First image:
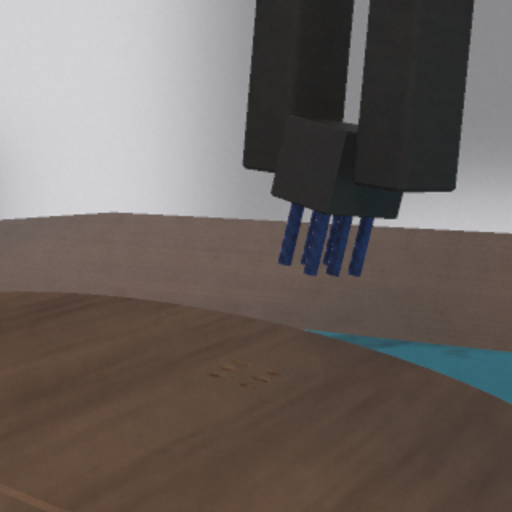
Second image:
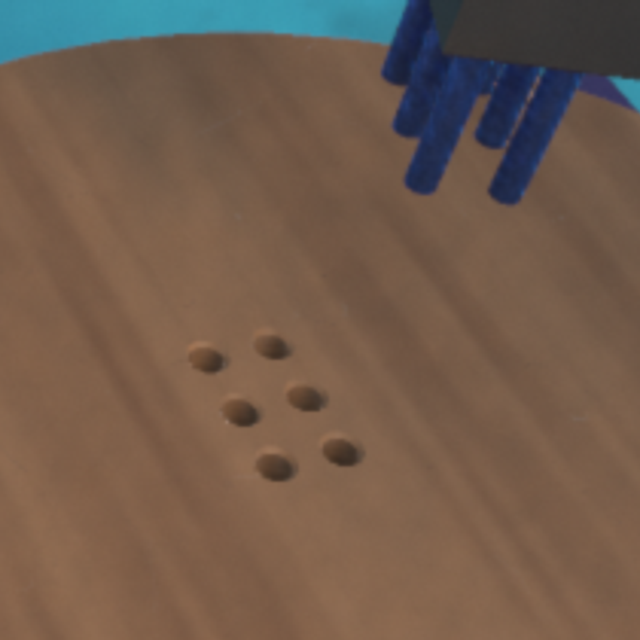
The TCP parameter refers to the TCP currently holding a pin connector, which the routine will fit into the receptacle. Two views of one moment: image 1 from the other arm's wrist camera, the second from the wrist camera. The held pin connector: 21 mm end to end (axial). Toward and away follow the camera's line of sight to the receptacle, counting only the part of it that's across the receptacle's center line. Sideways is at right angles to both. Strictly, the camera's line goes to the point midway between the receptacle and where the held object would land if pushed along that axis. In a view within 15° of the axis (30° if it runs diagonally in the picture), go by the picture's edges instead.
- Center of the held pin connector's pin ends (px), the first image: x=319, y=269
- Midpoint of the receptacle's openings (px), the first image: x=245, y=373
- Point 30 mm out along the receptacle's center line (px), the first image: x=287, y=179
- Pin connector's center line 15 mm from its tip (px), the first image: x=342, y=170
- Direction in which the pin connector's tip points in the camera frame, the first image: [-0.22, 0.97, 0.14]
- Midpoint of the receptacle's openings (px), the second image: x=273, y=402
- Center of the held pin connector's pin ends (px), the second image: x=448, y=133
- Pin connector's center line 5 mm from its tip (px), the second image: x=483, y=55
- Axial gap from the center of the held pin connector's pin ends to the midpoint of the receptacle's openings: 18.0 mm
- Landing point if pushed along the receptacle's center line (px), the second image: x=351, y=363
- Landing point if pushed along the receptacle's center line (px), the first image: x=293, y=385
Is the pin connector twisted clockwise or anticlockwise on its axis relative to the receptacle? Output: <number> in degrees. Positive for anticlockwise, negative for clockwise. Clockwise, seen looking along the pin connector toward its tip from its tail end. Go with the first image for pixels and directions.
-22.1
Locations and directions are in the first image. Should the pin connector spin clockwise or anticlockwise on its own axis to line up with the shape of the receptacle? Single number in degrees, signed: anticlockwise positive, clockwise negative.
22.1
